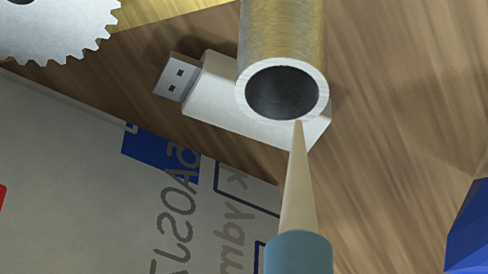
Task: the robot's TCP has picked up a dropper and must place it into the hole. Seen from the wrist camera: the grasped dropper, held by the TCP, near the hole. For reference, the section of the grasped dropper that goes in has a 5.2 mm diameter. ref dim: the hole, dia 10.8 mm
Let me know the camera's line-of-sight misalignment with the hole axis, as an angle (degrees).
43°
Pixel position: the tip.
(298, 122)
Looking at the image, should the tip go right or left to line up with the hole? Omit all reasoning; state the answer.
left
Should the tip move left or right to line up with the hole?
left
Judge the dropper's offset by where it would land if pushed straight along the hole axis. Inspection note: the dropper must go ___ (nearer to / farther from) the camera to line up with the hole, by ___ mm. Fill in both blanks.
Farther from, 4.1 mm
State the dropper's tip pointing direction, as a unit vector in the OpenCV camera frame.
[0.00, -0.76, 0.65]
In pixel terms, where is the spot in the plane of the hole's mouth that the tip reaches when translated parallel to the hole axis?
(298, 72)
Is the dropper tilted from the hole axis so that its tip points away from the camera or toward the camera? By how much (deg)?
0°
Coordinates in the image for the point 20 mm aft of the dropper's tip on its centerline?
(298, 242)
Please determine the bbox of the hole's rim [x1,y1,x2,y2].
[244, 65, 319, 120]
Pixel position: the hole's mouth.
(281, 93)
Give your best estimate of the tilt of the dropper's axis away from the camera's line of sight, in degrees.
45°
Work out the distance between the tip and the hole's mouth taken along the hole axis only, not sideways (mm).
9.9 mm
